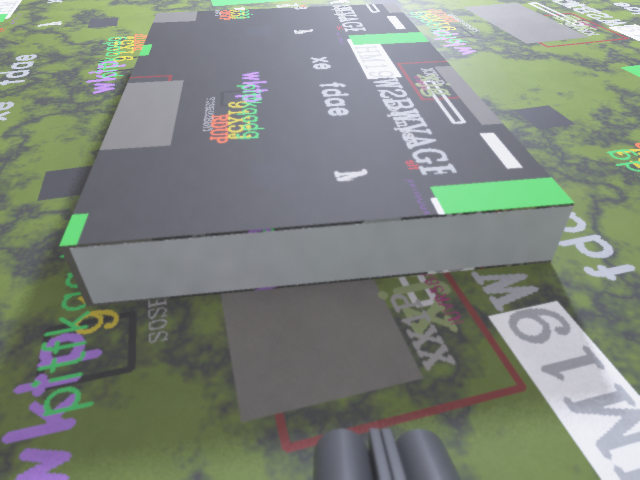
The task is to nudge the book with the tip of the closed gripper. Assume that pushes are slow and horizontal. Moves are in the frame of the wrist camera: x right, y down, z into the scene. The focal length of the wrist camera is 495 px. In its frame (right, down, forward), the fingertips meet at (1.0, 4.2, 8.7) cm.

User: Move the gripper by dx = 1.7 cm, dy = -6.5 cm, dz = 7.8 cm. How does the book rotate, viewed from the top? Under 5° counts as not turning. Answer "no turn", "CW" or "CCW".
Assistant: CCW

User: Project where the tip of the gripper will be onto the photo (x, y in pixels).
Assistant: (403, 170)
